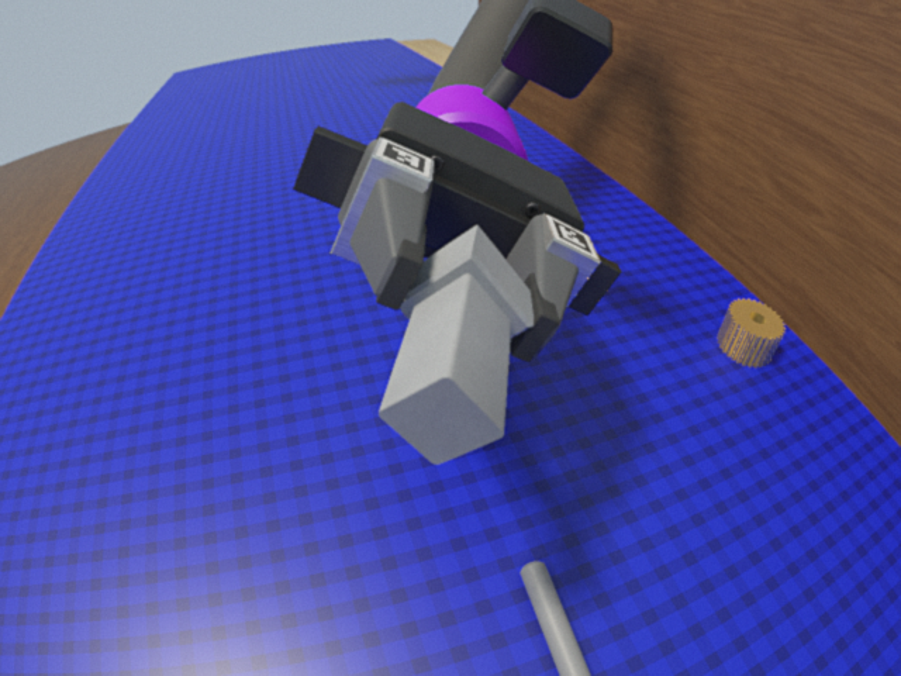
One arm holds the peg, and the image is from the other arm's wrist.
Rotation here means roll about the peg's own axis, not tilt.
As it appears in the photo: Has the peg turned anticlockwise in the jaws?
no
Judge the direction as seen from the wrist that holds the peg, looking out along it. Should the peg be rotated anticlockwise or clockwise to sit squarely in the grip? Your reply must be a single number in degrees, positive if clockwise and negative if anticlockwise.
25
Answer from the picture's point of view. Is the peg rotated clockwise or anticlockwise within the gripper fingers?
clockwise
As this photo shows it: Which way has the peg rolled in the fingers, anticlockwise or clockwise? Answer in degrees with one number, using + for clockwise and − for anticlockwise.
25
